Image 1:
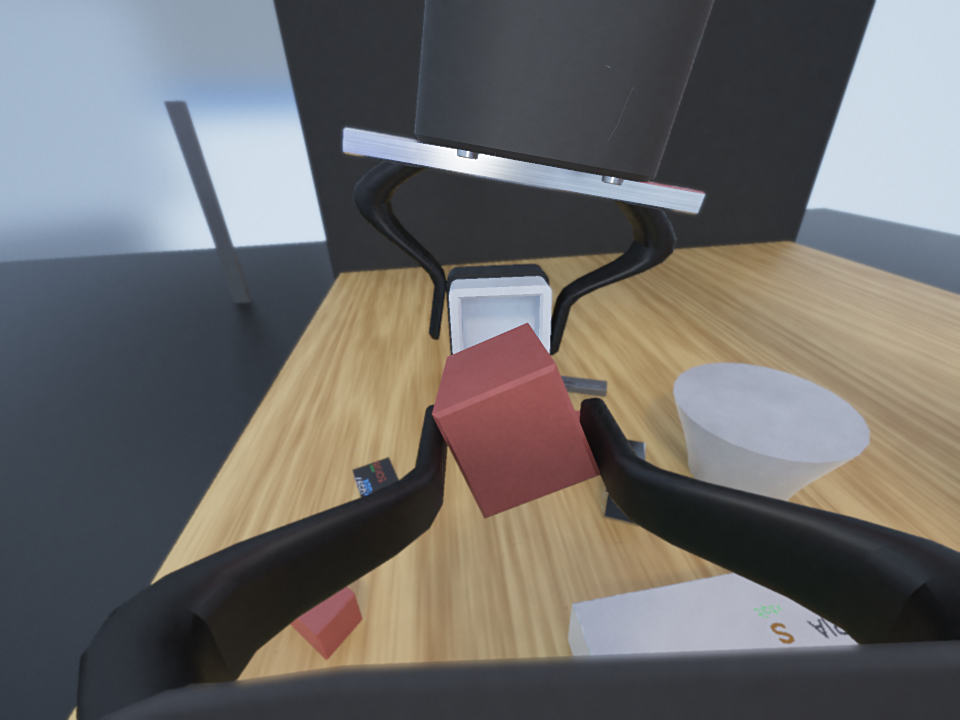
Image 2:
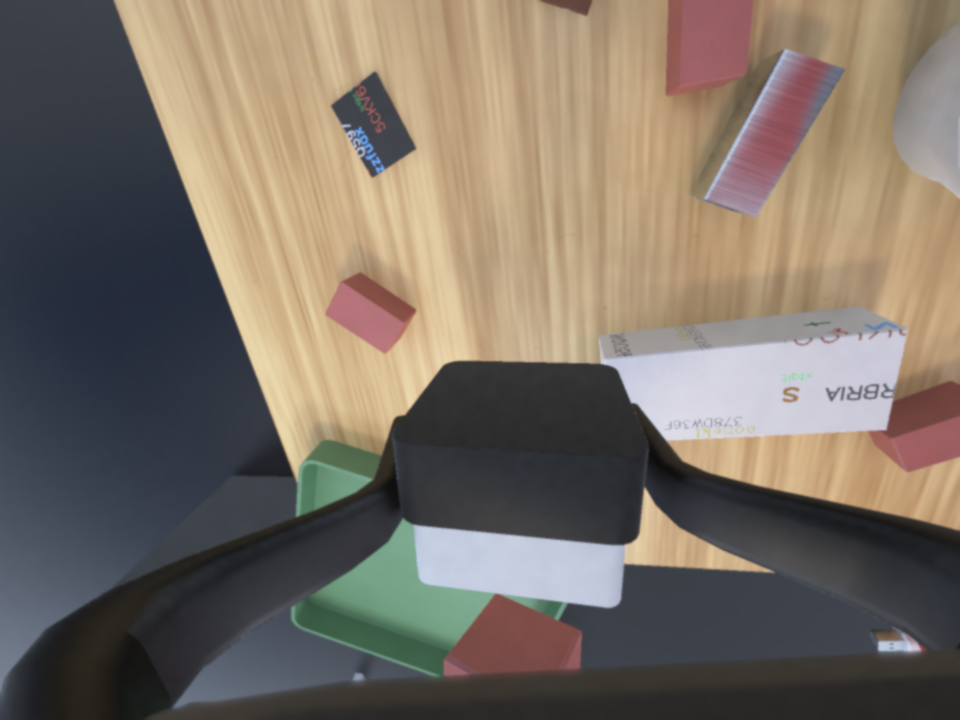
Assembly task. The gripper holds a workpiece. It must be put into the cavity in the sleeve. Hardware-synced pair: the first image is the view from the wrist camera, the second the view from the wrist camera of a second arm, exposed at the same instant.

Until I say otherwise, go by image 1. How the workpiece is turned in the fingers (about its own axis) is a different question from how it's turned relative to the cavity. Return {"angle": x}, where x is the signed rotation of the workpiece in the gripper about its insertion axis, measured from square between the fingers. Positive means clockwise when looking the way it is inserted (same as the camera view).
{"angle": -21}
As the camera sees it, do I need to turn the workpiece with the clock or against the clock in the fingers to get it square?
with
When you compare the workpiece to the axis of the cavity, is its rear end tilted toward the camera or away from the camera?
Toward
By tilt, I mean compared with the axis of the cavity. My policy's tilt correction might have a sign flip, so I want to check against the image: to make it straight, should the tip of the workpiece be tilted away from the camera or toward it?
The tip should be tilted toward the camera.
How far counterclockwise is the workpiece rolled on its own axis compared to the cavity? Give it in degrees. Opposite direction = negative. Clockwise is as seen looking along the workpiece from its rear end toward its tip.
+21
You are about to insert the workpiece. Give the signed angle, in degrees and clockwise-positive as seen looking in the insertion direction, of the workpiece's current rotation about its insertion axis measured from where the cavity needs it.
-21°
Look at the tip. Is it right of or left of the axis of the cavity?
Left
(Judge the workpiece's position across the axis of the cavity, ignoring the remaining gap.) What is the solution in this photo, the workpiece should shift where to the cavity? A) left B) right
B
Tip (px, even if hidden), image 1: [503, 377]
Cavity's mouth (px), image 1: [501, 335]
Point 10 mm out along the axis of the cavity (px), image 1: [503, 348]
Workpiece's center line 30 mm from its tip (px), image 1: [515, 434]
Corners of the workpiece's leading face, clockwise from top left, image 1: [451, 357], [525, 325], [554, 396], [483, 425]
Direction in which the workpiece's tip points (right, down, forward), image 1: [0.00, -0.26, 0.97]
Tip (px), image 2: [515, 641]
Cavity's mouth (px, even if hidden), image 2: [521, 523]
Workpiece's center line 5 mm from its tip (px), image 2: [515, 663]
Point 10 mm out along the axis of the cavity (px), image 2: [522, 569]
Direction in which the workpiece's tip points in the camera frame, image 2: [0.00, -0.99, -0.17]
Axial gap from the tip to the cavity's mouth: 28 mm
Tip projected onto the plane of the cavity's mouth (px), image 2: [514, 523]
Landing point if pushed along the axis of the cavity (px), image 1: [496, 335]
